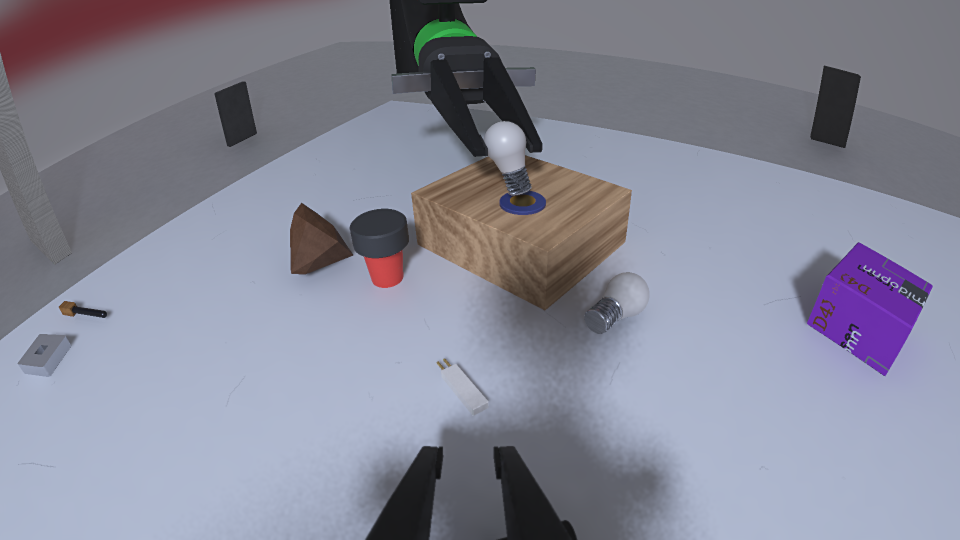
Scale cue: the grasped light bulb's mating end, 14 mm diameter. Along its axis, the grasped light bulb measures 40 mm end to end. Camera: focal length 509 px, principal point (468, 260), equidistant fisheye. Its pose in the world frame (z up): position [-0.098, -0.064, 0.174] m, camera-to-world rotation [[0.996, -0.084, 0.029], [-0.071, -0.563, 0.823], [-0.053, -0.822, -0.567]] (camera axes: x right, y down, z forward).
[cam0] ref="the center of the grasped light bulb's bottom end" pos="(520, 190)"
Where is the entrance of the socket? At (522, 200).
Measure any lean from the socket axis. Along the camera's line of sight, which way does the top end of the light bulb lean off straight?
Away from the camera
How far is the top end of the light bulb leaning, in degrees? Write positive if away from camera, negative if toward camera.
+9°
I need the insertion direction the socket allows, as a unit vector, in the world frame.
[0.00, 0.00, -1.00]
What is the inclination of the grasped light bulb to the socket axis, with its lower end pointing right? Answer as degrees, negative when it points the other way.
16
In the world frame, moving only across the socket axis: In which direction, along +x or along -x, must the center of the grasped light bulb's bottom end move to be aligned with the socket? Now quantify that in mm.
+x, 1 mm
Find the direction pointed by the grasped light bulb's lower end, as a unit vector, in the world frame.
[0.26, -0.19, -0.95]
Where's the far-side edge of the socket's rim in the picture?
(522, 194)
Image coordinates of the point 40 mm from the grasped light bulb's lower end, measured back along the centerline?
(498, 123)
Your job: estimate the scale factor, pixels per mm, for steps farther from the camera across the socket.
0.8
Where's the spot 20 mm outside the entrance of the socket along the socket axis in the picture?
(522, 167)
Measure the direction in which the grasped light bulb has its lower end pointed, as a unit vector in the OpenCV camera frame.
[0.32, 0.86, 0.39]
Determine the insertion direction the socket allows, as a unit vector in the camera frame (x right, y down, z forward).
[0.05, 0.82, 0.57]
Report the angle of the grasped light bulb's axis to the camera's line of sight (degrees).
72°
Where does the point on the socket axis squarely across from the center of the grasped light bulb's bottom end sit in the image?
(522, 191)
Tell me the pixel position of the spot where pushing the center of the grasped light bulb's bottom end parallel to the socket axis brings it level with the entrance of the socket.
(520, 199)
